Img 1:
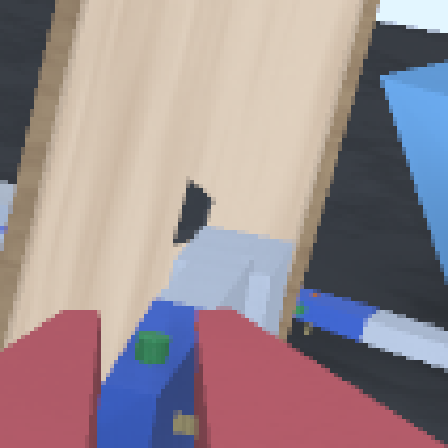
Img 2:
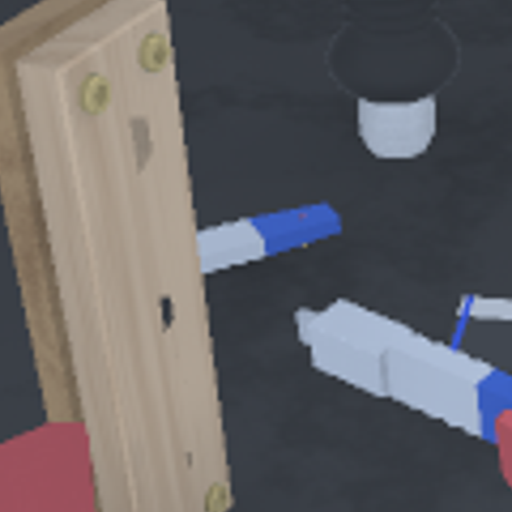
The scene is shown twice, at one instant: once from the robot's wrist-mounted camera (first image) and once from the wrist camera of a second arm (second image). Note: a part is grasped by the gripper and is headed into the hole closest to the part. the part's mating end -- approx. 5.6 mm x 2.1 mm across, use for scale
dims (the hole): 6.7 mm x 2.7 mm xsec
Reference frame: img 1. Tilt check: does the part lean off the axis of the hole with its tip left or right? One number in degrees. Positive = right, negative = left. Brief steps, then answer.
Tip at [249, 267]
30 mm back along its center line: [186, 356]
If it were straight, that would be at [272, 382]
The difference has a component of 86.0 px left
At about 14.79 px/mm, that's 86.0 / 14.79 = 5.8 mm
Its back end leans asin(5.8 / 30) = 11° that way, so its tip points right
=> +11

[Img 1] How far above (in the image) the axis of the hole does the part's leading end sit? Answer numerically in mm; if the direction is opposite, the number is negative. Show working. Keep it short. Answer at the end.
Tip at [249, 267], hole at [194, 215]
Gap along the axis ≈ 21.5 mm
Pushed straight in, it lands at [238, 206]
Its miss has a component of 9.3 px up in the image
Scale that way ≈ 10.47 px/mm
Offset = 9.3 / 10.47 = 0.9 mm
=> +0.9

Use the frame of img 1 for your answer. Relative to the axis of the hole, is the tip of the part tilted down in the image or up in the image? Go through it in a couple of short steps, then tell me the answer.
Tip at [249, 267]
30 mm back along its center line: [186, 356]
If it were straight, that would be at [272, 382]
The difference has a component of 21.7 px up in the image
At about 13.9 px/mm, that's 21.7 / 13.9 = 1.6 mm
Its back end leans asin(1.6 / 30) = 3° that way, so its tip points down in the image
=> Down
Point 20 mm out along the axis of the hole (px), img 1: [200, 272]
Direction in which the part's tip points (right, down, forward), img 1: [0.23, -0.27, 0.93]
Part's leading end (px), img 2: [302, 322]
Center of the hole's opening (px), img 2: [167, 310]
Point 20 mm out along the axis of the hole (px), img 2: [281, 342]
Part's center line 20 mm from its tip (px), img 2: [407, 368]
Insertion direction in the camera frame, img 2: [-0.88, -0.27, 0.38]
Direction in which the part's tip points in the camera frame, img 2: [-0.77, -0.38, 0.51]
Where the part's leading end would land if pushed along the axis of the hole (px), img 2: [179, 288]
